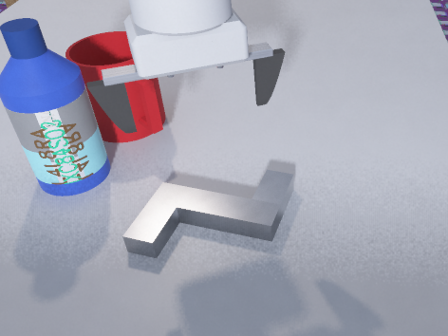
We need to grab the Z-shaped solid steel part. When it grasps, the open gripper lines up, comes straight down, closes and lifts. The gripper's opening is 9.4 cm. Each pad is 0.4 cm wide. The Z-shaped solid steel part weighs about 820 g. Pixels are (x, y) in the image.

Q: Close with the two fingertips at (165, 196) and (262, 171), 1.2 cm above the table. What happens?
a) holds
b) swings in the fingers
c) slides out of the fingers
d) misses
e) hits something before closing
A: e
